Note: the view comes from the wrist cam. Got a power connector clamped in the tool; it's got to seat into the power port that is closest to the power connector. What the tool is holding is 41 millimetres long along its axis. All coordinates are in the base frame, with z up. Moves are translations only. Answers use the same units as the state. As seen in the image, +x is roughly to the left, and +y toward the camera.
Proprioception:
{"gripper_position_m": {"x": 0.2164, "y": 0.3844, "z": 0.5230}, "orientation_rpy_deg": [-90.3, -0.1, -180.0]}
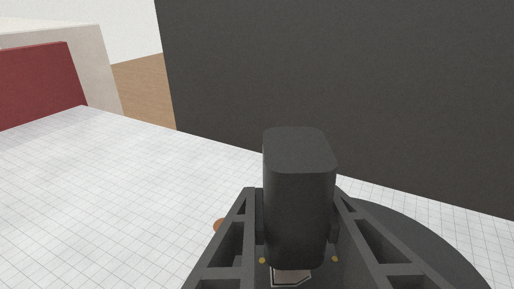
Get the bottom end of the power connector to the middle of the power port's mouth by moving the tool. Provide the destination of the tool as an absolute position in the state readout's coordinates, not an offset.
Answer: {"x": 0.2167, "y": 0.3844, "z": 0.5228}

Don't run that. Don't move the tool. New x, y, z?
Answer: {"x": 0.2164, "y": 0.3844, "z": 0.5230}
